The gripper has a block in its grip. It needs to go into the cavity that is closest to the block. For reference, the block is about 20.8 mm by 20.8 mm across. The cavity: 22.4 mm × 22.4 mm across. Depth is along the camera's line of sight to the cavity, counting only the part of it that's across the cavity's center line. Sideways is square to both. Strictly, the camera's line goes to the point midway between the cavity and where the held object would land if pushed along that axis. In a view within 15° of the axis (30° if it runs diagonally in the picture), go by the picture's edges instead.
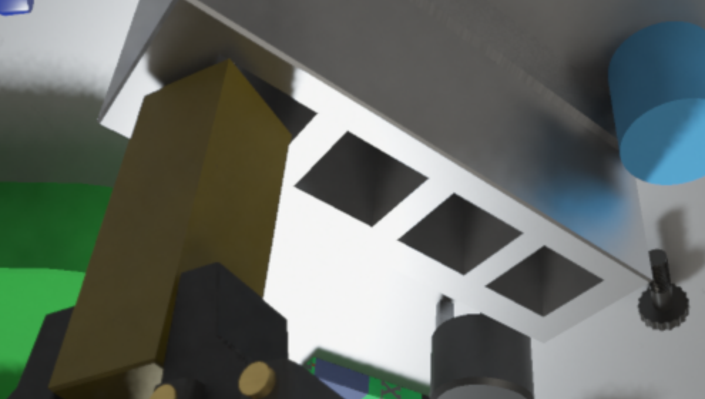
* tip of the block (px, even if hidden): (219, 113)
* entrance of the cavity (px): (244, 118)
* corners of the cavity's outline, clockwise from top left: (219, 54), (319, 112), (265, 172), (170, 123)
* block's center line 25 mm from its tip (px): (197, 205)
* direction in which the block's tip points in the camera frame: [0.01, -0.83, 0.56]
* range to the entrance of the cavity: 18.0 cm
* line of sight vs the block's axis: 43.2°
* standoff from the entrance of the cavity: 0.22 cm
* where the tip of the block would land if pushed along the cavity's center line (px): (221, 106)
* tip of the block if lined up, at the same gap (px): (242, 125)
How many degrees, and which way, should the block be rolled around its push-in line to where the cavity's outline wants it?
25.2° counterclockwise.
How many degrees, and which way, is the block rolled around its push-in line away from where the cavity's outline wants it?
25.2° clockwise.
